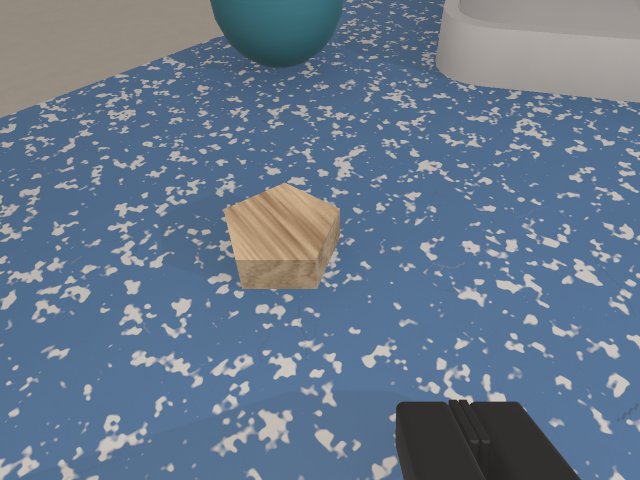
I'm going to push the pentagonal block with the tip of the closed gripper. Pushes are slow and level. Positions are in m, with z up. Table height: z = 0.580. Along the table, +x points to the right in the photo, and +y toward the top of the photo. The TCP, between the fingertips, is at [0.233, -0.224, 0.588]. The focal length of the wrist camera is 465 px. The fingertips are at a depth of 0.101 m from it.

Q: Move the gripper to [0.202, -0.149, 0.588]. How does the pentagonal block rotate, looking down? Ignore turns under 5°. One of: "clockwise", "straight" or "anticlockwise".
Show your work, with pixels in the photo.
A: The push goes from [456, 423] to [316, 201].
In the photo, it goes mostly up.
The center of mass is at [281, 237].
The push's line passes right of the center of mass.
Pushing up, right of the center of mass, turns it counterclockwise.
Answer: anticlockwise

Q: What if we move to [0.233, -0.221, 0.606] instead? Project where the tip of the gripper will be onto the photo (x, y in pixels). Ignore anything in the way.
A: [470, 371]

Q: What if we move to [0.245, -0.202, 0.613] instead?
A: [512, 272]

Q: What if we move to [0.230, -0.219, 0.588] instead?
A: [439, 403]

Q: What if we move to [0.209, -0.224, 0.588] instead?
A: [345, 425]
